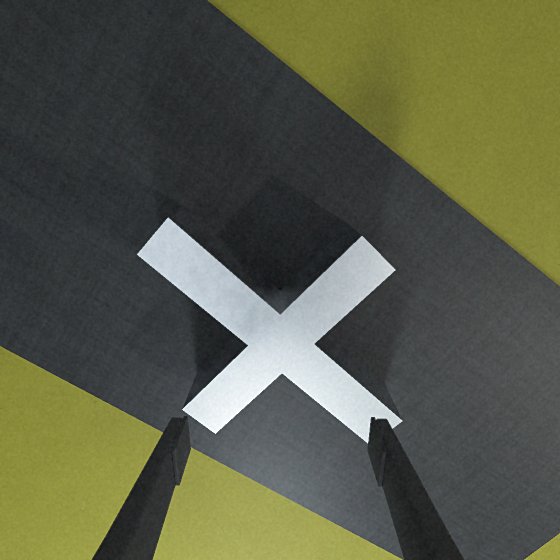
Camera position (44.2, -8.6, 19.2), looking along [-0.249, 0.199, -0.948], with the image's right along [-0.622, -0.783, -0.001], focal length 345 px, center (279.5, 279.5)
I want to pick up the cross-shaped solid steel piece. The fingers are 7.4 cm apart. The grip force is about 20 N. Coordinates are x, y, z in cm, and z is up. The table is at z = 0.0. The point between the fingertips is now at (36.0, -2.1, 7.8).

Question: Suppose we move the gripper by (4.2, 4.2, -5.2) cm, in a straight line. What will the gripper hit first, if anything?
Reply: The cross-shaped solid steel piece

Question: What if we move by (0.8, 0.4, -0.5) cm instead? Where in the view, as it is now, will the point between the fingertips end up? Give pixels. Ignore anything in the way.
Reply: (260, 417)

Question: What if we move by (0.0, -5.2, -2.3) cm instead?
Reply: (370, 336)
